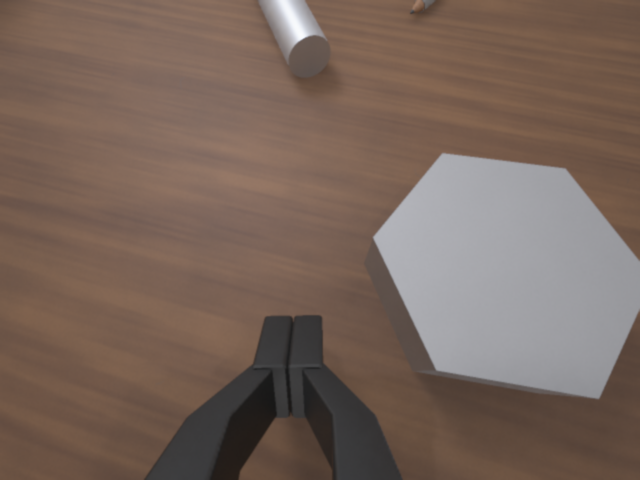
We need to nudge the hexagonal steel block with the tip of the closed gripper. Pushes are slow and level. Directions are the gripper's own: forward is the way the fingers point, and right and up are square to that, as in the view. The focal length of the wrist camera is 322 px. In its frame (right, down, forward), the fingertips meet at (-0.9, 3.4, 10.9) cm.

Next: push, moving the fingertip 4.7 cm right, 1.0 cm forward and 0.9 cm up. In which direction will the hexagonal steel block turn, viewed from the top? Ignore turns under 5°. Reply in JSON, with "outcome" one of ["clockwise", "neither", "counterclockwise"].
{"outcome": "neither"}

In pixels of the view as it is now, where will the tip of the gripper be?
(427, 297)

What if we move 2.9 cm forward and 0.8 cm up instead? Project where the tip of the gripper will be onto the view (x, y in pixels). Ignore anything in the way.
(298, 276)

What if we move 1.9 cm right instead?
(352, 338)

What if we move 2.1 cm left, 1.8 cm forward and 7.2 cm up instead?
(217, 110)

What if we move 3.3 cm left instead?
(197, 340)
